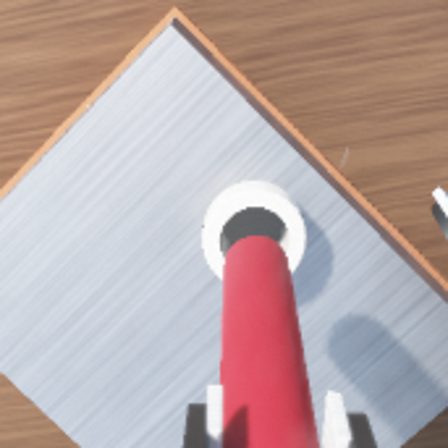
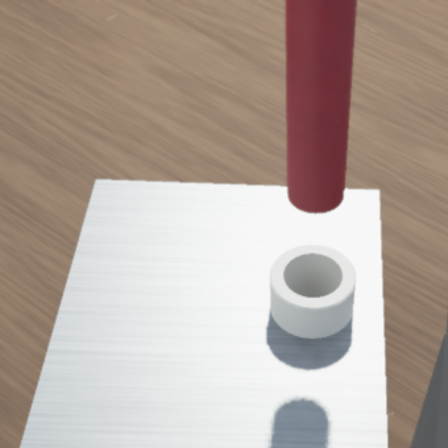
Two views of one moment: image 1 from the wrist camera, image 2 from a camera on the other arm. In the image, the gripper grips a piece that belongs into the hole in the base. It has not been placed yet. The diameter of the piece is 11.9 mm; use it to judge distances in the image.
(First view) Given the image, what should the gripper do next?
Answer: It's lined up and straight, so slide it straight in.
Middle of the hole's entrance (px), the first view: (254, 241)
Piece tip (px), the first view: (256, 268)
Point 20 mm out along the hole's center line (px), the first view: (256, 263)
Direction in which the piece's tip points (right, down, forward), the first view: [0.15, -0.33, 0.93]
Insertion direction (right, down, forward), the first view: [0.14, -0.33, 0.93]
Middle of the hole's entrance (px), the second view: (313, 275)
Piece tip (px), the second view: (315, 194)
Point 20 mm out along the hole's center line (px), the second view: (315, 212)
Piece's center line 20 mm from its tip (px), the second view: (317, 114)
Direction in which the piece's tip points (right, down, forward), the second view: [-0.04, 0.63, 0.78]
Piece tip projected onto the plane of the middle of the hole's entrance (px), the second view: (313, 274)
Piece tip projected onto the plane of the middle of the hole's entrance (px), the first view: (253, 240)
